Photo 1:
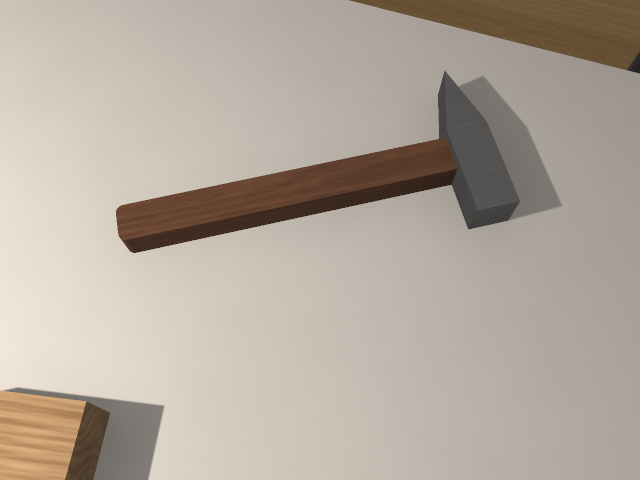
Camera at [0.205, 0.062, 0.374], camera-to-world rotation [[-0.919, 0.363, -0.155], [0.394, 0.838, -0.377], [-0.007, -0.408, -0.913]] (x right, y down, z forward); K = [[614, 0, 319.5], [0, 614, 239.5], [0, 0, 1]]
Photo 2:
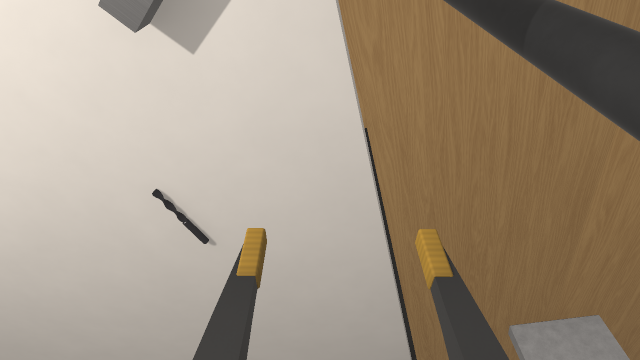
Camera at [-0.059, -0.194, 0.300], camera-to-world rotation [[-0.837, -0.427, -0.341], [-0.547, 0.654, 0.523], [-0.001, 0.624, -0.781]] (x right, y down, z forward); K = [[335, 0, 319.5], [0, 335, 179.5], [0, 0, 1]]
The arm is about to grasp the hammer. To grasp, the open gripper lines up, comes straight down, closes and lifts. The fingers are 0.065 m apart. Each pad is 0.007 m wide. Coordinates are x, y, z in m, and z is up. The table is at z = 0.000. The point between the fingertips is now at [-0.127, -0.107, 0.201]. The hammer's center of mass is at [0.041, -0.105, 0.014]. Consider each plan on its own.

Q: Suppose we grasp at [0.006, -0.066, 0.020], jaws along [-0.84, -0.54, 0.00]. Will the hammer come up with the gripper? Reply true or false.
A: false

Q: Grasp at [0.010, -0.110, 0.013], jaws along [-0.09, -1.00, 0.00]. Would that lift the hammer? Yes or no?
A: No
